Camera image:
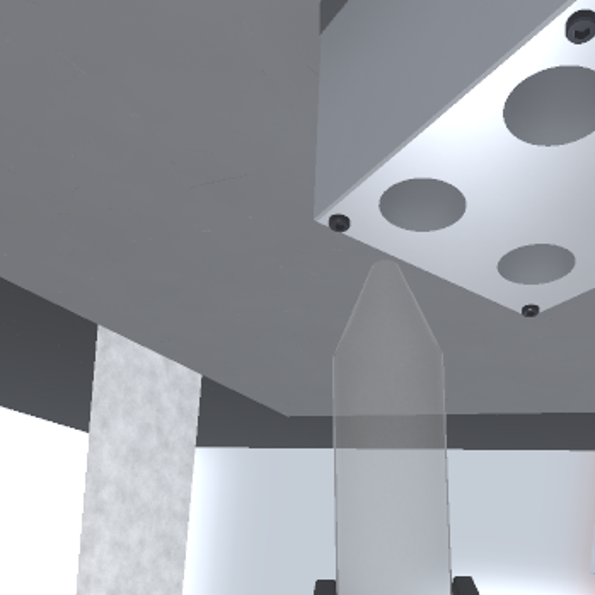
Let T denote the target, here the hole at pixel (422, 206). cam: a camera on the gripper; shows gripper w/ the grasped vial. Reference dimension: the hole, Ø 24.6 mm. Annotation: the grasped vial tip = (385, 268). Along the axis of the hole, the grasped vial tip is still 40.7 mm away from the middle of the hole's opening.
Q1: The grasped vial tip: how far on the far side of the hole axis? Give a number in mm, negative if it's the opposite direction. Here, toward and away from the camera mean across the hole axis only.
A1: -42

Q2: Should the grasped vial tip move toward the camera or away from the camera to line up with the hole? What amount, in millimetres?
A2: away, 42 mm

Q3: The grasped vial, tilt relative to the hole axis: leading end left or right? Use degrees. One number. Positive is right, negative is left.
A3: -4

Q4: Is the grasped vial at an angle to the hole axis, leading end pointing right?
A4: no

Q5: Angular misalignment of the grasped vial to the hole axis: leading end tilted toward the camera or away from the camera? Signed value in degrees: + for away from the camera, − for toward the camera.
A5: 4

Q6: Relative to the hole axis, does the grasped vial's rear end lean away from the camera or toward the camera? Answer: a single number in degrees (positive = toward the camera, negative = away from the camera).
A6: 4

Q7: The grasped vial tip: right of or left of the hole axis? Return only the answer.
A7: left

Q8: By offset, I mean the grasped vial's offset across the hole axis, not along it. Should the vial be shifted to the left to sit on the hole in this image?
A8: No

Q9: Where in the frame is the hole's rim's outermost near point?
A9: (424, 178)

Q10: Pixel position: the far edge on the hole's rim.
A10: (420, 231)

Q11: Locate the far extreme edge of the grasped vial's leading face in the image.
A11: (385, 276)

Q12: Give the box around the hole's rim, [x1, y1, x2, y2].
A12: [378, 178, 466, 231]

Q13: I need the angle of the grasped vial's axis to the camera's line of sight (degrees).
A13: 57 degrees

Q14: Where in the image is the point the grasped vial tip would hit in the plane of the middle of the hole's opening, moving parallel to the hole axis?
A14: (391, 90)
